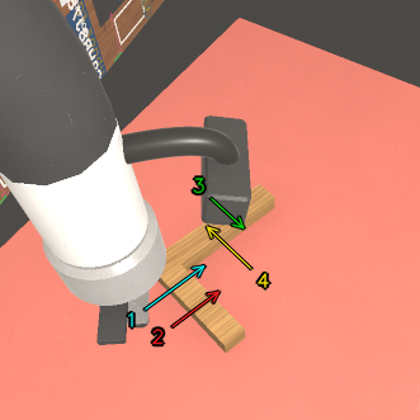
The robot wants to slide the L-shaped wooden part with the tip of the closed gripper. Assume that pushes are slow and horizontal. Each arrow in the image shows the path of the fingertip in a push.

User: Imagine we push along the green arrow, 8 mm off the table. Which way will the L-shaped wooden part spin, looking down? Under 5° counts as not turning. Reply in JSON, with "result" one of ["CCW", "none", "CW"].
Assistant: {"result": "CW"}
